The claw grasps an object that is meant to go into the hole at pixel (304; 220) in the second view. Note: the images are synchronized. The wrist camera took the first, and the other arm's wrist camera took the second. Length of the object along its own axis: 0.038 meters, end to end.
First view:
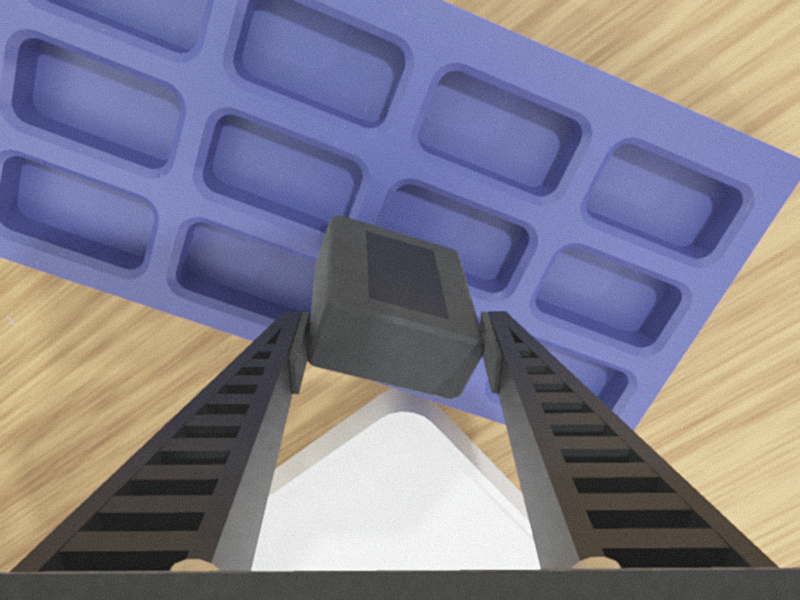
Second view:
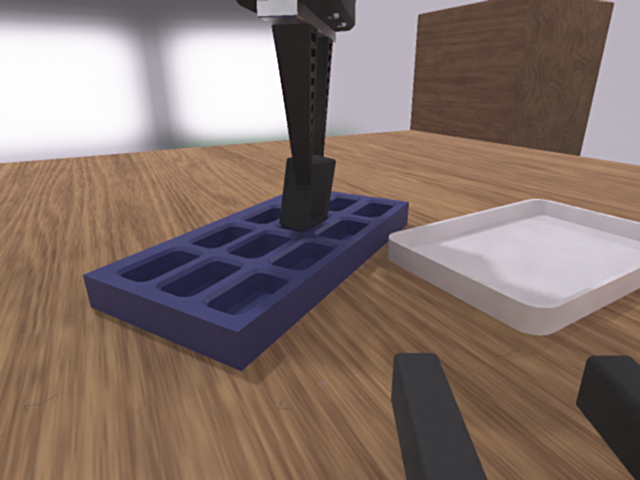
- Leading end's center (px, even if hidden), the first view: (387, 258)
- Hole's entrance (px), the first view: (453, 243)
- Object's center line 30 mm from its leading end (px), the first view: (394, 331)
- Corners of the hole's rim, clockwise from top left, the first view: (399, 180), (536, 233), (502, 300), (371, 252)
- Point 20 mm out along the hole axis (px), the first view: (461, 274)
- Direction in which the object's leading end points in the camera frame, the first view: [-0.07, -0.55, 0.84]
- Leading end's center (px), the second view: (303, 222)
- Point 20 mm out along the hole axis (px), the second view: (304, 189)
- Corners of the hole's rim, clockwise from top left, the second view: (275, 226), (306, 210), (331, 214), (302, 231)
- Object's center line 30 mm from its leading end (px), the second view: (310, 172)
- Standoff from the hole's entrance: 4.1 mm
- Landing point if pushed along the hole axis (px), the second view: (304, 229)
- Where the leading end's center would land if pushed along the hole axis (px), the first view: (387, 253)
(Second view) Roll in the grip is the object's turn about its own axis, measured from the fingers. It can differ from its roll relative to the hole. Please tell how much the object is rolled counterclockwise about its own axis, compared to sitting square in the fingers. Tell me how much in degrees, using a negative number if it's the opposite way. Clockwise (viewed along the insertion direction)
-20
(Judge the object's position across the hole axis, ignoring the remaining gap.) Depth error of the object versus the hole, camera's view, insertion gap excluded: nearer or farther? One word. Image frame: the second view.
nearer
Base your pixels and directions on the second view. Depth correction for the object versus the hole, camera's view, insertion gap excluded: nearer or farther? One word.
farther
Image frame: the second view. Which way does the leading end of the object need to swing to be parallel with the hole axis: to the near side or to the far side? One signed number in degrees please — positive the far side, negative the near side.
2
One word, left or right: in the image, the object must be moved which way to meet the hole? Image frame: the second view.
right
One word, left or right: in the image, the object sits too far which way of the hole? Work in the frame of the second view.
left
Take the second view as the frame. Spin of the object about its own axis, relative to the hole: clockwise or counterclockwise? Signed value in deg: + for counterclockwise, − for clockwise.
2
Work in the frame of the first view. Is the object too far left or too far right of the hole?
left
